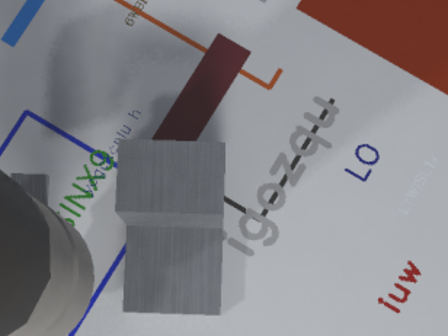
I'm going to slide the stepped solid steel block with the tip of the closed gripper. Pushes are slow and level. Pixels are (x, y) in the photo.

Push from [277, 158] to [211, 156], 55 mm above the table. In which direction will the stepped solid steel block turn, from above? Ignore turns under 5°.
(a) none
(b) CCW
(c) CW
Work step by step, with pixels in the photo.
In the photo, it goes mostly left.
The center of mass is at [174, 207]. Projected to the push's height, it's at [170, 197].
The push's line passes above the center of mass.
Pushing left, above the center of mass, turns it counterclockwise.
Answer: b
